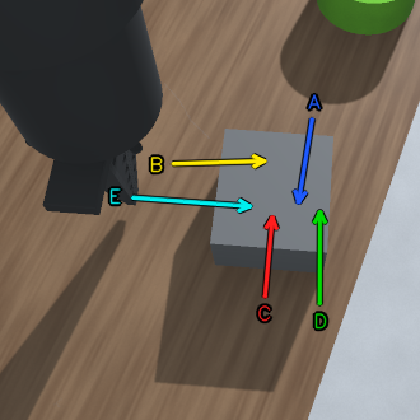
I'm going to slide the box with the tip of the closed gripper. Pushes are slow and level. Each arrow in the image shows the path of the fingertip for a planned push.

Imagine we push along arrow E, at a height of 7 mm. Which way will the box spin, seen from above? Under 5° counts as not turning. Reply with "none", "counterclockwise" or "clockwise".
none
